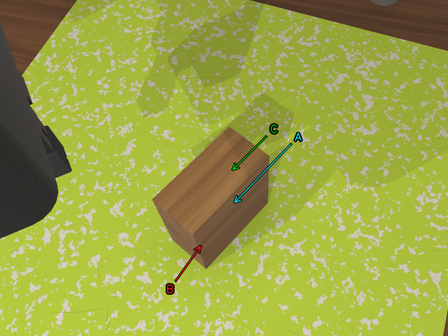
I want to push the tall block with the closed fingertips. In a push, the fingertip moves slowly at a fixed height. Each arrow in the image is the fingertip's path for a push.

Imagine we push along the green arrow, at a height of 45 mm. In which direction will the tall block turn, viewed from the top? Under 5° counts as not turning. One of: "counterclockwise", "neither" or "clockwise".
neither
